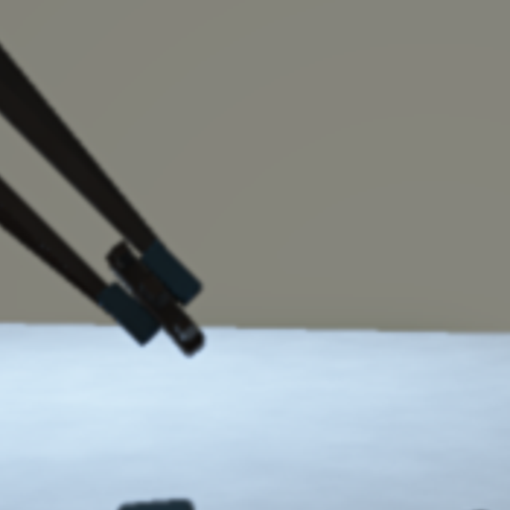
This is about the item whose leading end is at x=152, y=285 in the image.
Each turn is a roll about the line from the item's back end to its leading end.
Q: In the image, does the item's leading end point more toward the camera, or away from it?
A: toward
